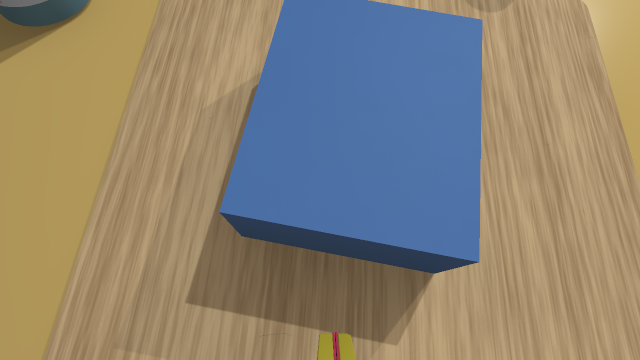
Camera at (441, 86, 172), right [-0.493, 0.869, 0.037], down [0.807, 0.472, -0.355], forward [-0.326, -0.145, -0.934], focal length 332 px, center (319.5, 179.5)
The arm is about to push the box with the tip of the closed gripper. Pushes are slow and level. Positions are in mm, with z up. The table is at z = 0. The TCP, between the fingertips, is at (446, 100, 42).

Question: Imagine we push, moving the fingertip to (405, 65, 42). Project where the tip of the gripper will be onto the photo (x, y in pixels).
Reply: (308, 196)

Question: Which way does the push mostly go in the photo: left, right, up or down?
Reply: up

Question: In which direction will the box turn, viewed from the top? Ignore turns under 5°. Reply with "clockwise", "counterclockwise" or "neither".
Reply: clockwise

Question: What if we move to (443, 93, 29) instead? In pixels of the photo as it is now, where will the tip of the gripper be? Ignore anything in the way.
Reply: (320, 320)

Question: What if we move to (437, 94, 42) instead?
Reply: (332, 305)

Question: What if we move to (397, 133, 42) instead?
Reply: (471, 263)
